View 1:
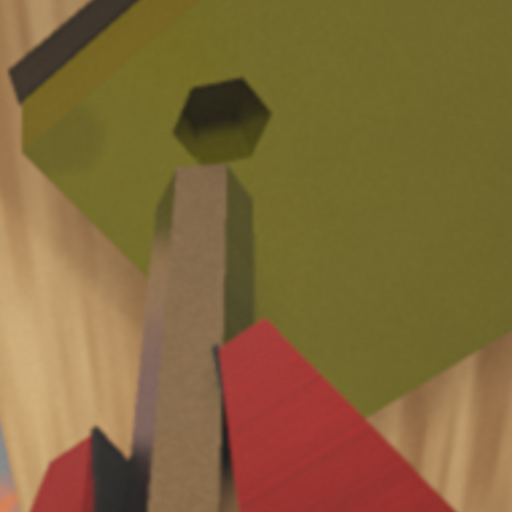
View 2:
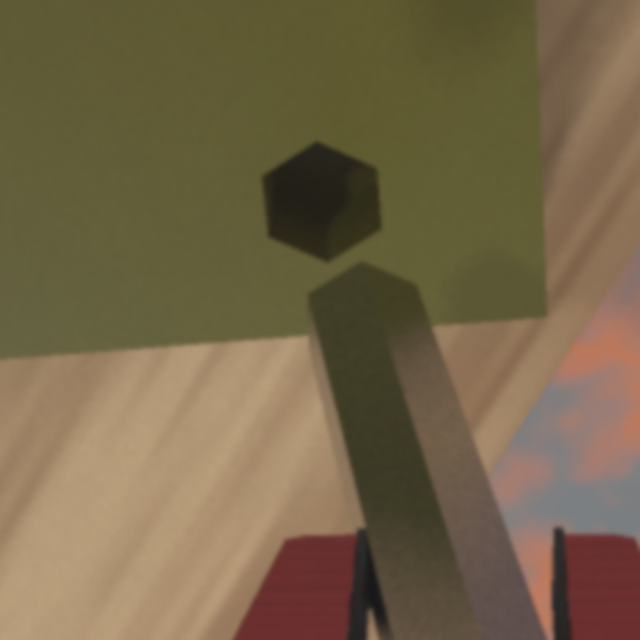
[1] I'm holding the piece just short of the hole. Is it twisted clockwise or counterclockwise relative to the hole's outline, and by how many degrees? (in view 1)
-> Clockwise, 3 degrees.
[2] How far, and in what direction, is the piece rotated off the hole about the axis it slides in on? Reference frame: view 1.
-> 3 degrees clockwise
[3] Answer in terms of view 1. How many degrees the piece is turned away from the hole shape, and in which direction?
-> 3° clockwise
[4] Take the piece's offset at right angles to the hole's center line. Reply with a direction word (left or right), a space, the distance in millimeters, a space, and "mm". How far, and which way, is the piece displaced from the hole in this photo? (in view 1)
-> left 4 mm
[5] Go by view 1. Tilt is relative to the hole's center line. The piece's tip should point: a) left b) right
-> a
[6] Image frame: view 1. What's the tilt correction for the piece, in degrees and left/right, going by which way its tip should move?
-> 8° left
